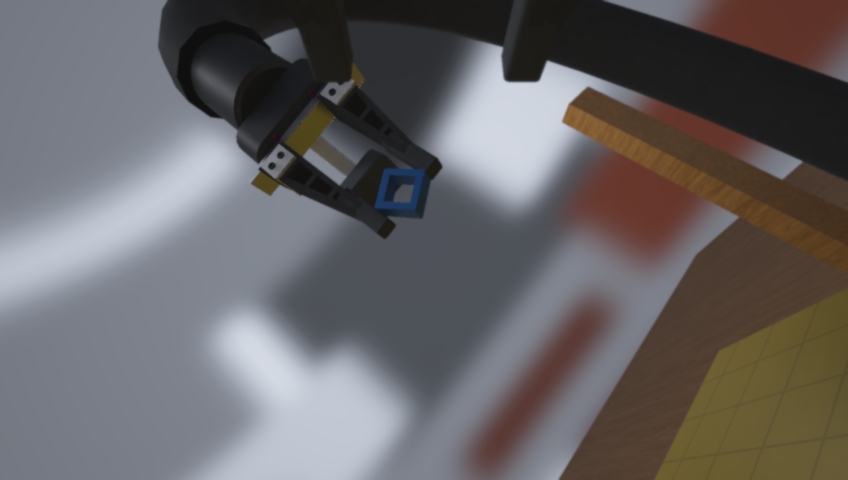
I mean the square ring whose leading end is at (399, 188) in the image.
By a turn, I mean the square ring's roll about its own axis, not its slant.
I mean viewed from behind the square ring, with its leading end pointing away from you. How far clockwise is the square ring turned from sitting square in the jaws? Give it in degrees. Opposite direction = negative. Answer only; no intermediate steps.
+29
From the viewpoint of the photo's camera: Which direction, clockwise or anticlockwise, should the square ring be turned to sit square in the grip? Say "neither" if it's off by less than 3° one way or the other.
Clockwise
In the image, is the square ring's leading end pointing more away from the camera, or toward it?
Toward
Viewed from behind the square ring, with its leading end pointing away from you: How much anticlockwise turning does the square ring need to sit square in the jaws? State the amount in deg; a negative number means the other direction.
+29
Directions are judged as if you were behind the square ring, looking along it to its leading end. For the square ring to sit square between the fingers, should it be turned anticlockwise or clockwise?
Anticlockwise
